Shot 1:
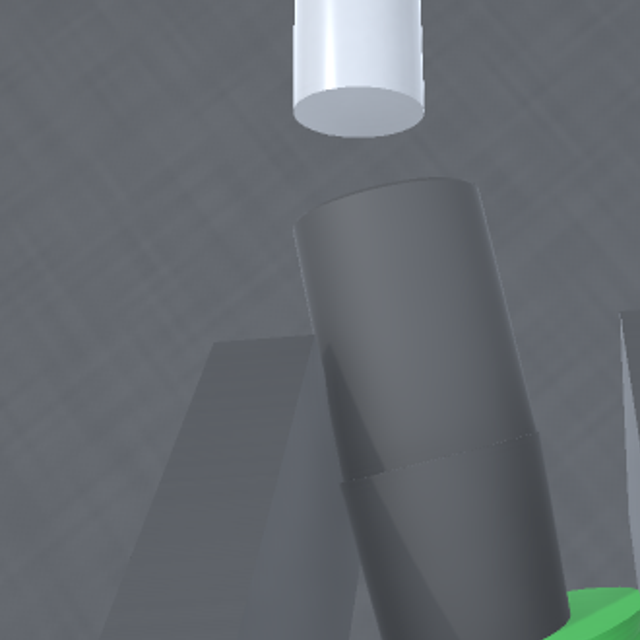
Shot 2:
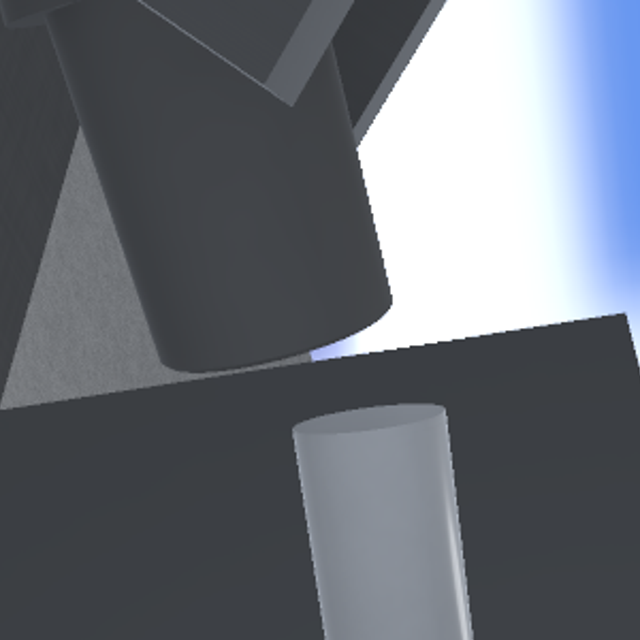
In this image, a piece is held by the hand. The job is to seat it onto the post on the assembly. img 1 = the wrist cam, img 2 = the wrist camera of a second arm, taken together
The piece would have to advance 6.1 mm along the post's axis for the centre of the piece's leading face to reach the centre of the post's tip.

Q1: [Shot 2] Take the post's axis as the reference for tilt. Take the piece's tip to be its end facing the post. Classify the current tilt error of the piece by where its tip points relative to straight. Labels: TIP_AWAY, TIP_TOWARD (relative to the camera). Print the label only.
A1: TIP_AWAY
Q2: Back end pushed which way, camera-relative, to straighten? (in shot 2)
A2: Away from the camera.
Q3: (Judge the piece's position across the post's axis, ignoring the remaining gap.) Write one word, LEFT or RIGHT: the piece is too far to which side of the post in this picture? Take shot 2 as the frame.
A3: LEFT
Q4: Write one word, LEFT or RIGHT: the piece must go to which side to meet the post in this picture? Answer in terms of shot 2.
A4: RIGHT
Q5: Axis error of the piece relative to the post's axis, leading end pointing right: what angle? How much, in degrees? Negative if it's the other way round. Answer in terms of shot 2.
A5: 7
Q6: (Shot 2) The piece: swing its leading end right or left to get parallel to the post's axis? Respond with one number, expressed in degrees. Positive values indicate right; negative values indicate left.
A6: -7
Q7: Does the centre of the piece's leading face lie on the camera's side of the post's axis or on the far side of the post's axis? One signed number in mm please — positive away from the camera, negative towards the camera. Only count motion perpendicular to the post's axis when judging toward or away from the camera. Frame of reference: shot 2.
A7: -0.4
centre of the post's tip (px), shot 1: (359,113)
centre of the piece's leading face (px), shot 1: (386,207)
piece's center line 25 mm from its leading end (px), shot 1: (458,534)
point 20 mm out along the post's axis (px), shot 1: (363,380)
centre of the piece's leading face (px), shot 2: (278,332)
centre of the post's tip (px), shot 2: (369,418)
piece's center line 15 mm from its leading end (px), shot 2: (204,72)
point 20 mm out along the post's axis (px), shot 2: (322,82)
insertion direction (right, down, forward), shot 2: [0.12, 0.96, 0.26]
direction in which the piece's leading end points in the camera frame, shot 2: [0.21, 0.88, 0.42]
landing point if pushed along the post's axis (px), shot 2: (293,429)
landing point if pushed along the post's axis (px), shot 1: (385,135)
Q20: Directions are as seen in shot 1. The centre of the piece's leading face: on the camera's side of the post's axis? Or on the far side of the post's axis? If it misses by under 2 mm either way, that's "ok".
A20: far side
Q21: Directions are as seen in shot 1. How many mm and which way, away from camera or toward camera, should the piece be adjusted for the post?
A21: 4.4 mm toward the camera.
